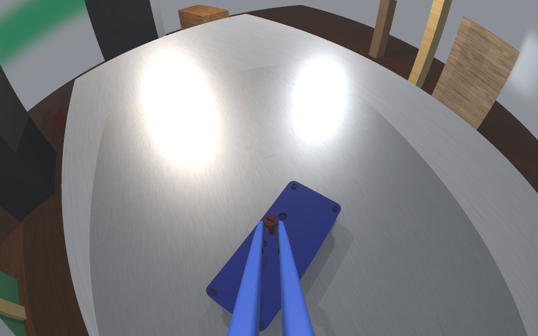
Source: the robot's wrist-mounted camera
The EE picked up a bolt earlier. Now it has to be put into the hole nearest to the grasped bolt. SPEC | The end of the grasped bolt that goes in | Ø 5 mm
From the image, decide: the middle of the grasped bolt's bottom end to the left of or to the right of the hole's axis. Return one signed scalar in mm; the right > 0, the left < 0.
7.9
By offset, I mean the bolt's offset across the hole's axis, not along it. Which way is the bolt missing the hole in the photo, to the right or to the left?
It's missing it to the right.
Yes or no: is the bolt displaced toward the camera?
No
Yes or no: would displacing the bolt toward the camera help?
Yes
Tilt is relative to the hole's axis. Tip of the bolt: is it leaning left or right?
Right.
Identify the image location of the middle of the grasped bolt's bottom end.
[272, 232]
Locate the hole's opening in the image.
[262, 244]
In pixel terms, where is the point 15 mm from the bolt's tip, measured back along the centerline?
[271, 224]
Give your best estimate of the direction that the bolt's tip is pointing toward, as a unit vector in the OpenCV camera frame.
[0.06, 0.61, 0.79]
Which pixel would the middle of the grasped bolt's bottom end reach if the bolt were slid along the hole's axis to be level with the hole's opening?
[272, 236]
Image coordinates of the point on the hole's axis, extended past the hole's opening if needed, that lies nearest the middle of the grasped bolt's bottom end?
[261, 240]
